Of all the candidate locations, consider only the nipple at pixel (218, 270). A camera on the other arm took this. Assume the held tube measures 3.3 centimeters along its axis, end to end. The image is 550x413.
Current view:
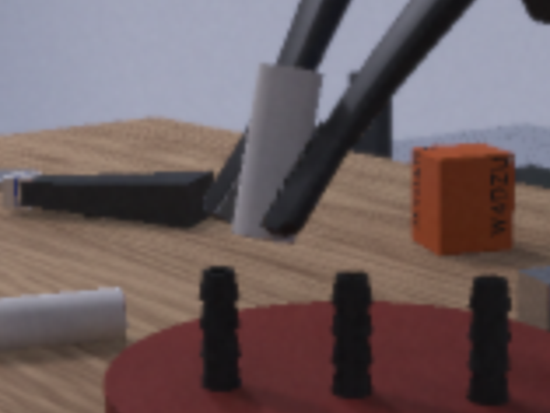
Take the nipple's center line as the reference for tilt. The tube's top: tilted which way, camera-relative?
Away from the camera.

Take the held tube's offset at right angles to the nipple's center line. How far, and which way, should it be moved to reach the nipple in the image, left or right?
8.9 mm left

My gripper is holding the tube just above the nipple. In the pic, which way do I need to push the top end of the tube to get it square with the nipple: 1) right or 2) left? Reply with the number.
2

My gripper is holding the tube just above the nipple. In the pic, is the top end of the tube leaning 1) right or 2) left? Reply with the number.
1

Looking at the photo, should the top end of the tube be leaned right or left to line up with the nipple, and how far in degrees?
Left, 10°
